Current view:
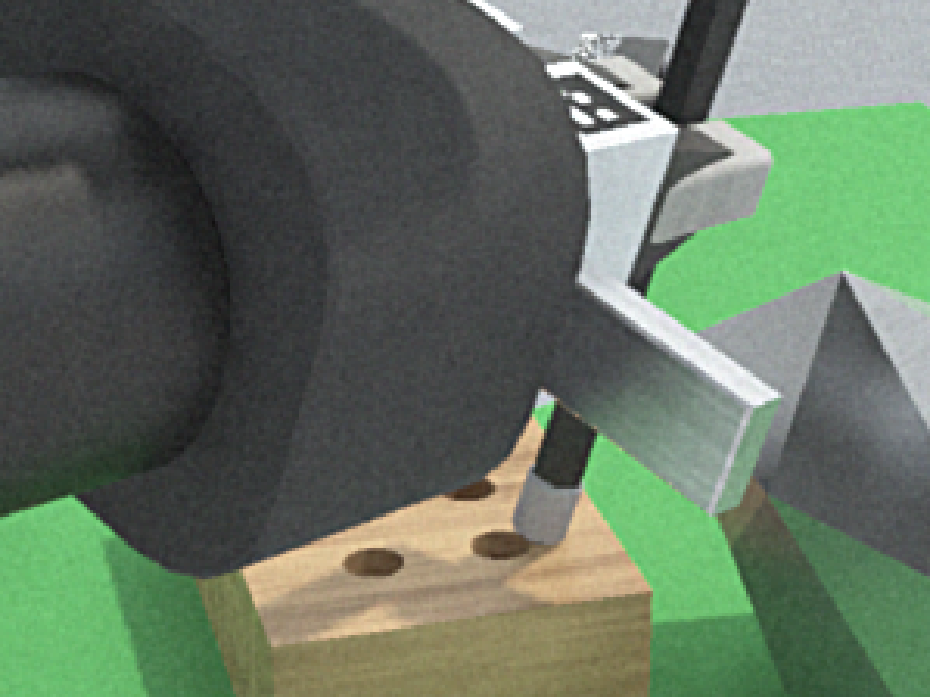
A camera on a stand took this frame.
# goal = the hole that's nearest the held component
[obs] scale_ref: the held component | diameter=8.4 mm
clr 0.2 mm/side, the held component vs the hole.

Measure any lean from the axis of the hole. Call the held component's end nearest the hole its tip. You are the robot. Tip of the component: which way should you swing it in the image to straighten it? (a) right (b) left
a
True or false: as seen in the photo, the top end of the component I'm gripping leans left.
False
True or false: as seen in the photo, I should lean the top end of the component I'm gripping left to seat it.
True
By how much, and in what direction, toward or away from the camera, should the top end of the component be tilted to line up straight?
7° away from the camera
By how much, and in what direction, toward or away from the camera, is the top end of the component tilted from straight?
7° toward the camera
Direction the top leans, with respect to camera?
Toward the camera.
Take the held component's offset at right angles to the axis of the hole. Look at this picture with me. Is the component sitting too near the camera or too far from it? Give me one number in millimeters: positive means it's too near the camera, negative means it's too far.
-2.3 mm
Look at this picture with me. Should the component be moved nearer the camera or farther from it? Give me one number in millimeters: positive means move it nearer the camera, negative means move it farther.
+2.3 mm
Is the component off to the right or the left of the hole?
It's off to the right.
